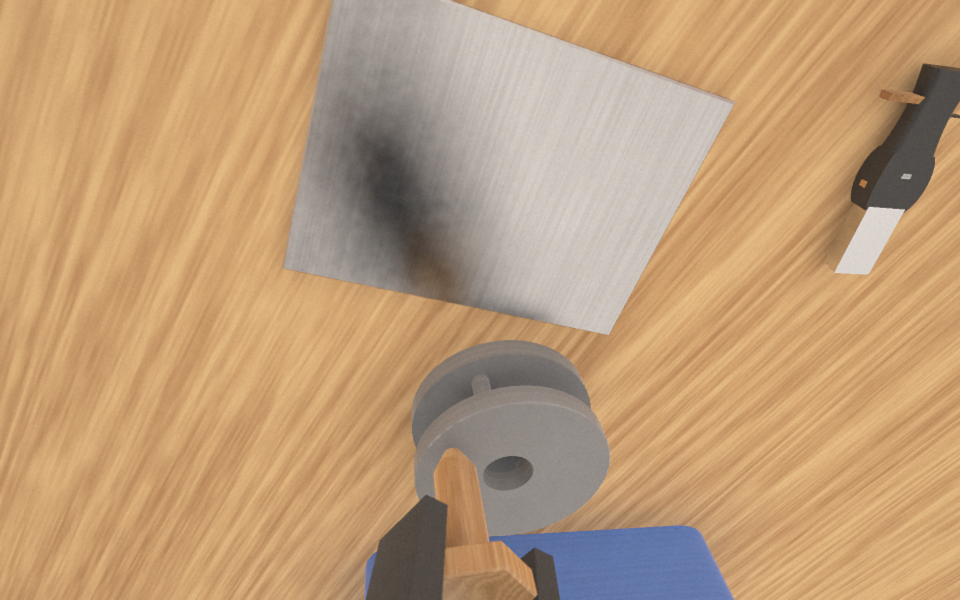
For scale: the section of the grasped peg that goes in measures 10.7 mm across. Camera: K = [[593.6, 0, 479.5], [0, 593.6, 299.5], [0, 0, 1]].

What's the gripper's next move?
Move the grasped peg 13.6 mm to the right and 13.7 mm away from the viewer. Then push it straight in.
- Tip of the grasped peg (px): (452, 453)
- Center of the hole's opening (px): (508, 473)
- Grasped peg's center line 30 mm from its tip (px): (467, 560)
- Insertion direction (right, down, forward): [-0.13, -0.55, 0.82]
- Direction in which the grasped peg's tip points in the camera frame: [-0.15, -0.54, 0.83]
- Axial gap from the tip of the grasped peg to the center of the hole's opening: 1.8 mm
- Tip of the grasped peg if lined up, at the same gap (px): (509, 478)
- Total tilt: 1°
